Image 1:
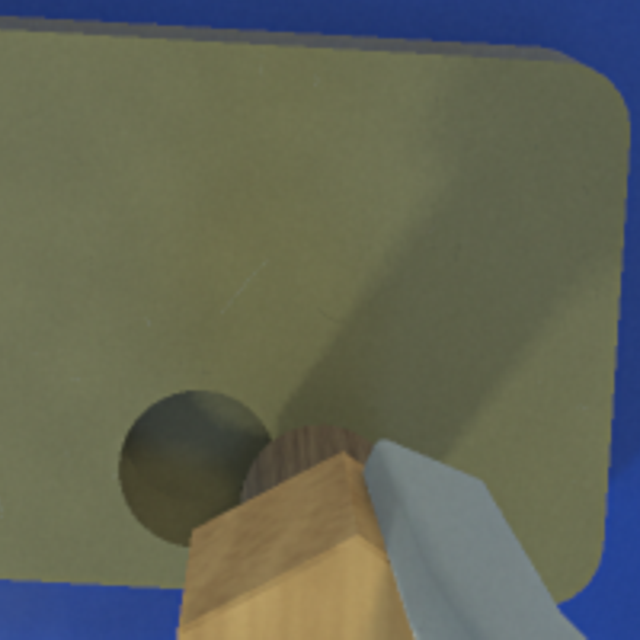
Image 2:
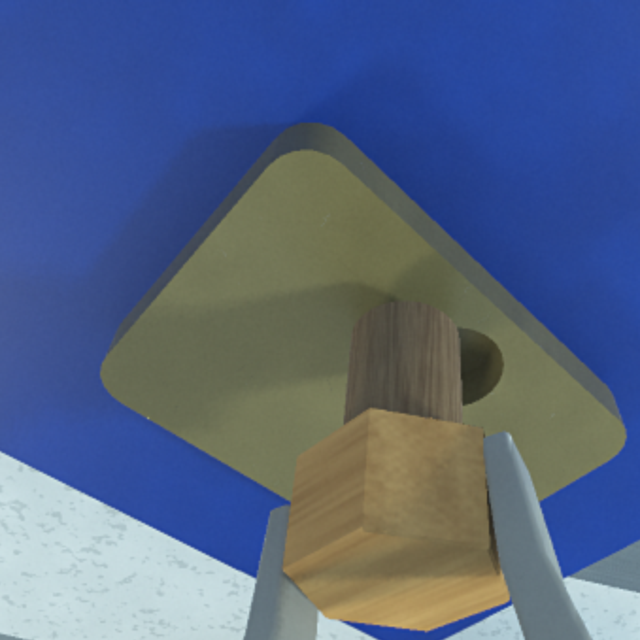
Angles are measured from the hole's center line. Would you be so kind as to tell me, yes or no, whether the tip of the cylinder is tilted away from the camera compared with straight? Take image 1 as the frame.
Yes

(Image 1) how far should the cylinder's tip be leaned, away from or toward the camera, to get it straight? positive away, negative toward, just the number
-9°

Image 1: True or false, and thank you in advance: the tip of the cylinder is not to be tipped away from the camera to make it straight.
True

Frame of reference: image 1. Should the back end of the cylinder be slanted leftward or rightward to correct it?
It should be slanted rightward.

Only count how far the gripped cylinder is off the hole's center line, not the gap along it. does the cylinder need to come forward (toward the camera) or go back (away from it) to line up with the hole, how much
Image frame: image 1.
forward, 5 mm

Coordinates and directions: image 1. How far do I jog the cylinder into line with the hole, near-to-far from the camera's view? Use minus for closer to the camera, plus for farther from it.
-5 mm

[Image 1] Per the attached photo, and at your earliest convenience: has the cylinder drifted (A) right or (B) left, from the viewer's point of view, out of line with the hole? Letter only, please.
A

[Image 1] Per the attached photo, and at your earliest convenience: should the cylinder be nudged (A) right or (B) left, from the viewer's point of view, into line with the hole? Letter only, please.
B

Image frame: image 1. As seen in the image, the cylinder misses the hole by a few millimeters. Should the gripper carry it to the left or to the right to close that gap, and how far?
To the left, 18 mm
